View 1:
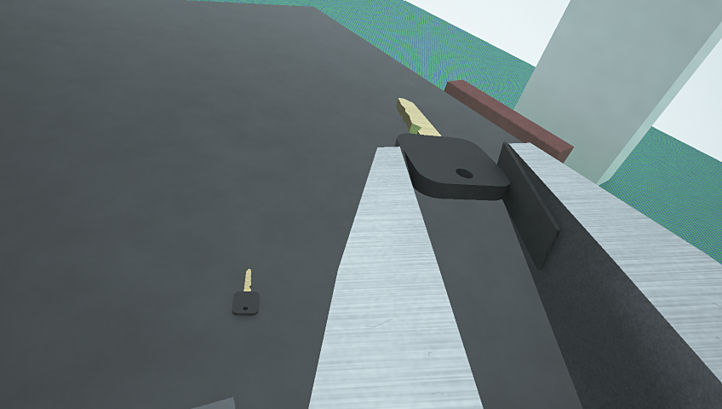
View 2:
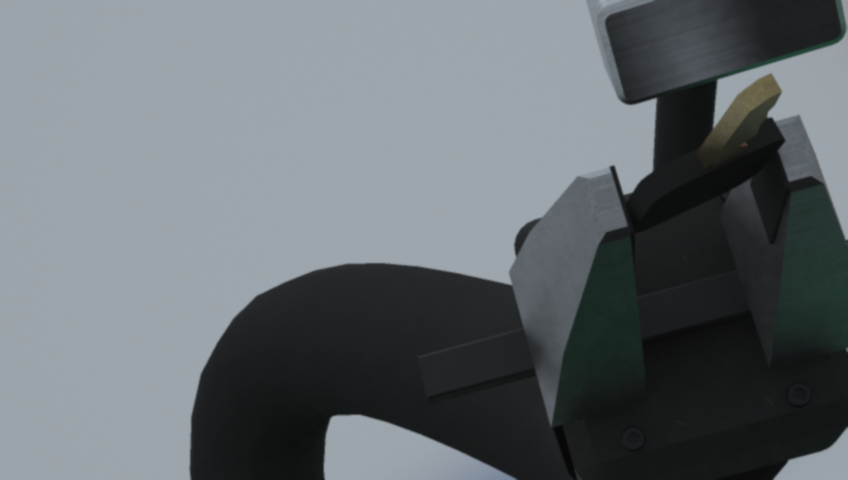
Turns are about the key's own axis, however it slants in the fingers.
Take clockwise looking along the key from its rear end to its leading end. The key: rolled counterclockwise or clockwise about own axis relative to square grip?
clockwise
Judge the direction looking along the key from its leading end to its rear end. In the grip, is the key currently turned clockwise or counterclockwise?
counterclockwise
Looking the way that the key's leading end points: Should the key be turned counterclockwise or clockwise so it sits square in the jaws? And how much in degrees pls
counterclockwise, 12 degrees
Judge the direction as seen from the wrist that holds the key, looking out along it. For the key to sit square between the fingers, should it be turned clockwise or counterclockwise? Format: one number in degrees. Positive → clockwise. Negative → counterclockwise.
-12
